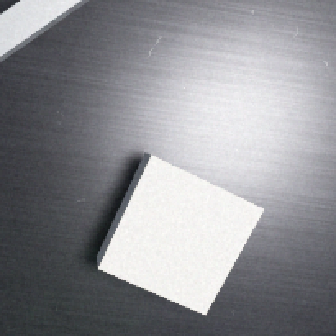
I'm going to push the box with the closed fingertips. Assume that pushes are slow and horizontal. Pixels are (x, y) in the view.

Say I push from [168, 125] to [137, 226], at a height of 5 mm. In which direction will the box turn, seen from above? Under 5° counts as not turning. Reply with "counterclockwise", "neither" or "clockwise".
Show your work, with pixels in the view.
In the view, it goes mostly down.
The center of mass is at [175, 234].
The push's line passes left of the center of mass.
Pushing down, left of the center of mass, turns it counterclockwise.
Answer: counterclockwise
